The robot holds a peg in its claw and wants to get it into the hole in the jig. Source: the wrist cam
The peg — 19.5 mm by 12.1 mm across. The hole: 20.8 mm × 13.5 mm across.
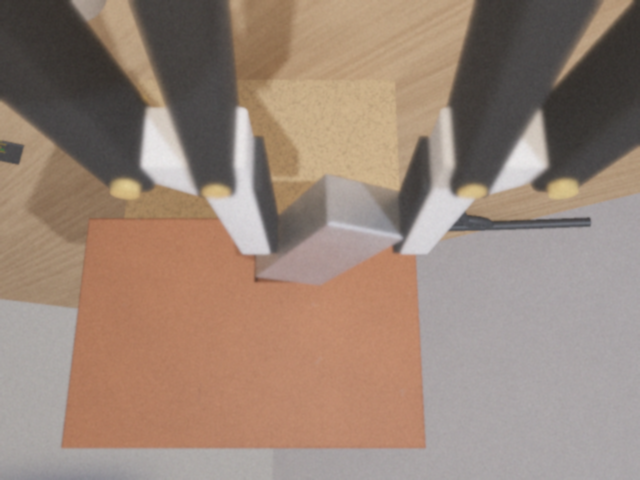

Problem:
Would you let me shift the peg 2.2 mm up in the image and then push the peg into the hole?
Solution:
Not yet. Tilt the peg's tail end 28 deg left and 5 deg down in the image, pivoting on its leading end. Then make that move, and slide it straight in.
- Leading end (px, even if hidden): [287, 260]
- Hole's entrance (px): [290, 259]
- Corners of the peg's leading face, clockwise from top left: [257, 237], [316, 247], [317, 283], [256, 275]
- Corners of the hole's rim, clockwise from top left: [255, 237], [325, 237], [326, 282], [253, 282]
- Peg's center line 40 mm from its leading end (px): [364, 206]
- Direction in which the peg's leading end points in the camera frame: [-0.47, 0.33, 0.82]
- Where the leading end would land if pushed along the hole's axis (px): [288, 266]
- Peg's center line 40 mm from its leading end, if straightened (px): [278, 213]
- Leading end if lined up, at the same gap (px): [289, 253]
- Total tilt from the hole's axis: 28 deg
